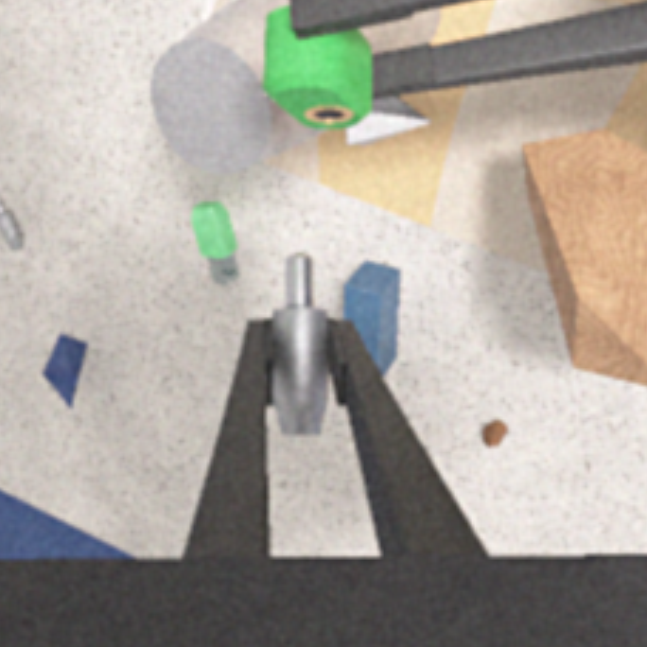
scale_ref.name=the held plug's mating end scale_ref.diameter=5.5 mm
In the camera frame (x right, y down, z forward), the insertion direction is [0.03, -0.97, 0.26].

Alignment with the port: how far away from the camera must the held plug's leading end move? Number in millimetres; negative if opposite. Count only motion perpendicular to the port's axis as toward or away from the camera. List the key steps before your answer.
Tip at (298, 255), port at (329, 114)
Gap along the axis ≈ 28.3 mm
Pushed straight in, it lands at (301, 118)
Its miss has a component of 4.4 px farther from the camera
Scale that way ≈ 1.65 px/mm
Offset = 4.4 / 1.65 = 2.7 mm
Answer: -2.7
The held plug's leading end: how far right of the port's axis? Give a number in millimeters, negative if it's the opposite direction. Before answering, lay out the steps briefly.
Tip at (298, 255), port at (329, 114)
Gap along the axis ≈ 28.3 mm
Pushed straight in, it lands at (301, 118)
Its miss has a component of 27.2 px left
Scale that way ≈ 4.92 px/mm
Offset = 27.2 / 4.92 = 5.5 mm
Answer: -5.5
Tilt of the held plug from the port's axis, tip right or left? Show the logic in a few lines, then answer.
Tip at (298, 255)
30 mm back along its center line: (300, 413)
If it were straight, that would be at (295, 413)
The difference has a component of 5.3 px right
At about 5.35 px/mm, that's 5.3 / 5.35 = 1.0 mm
Its rear end leans asin(1.0 / 30) = 2° that way, so its tip points left
Answer: Left
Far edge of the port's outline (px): (328, 119)
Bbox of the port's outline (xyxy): [313, 109, 344, 119]
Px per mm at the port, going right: 5.0
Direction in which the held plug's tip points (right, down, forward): [0.00, -0.96, 0.28]
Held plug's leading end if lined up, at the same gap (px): (327, 253)
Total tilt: 2°
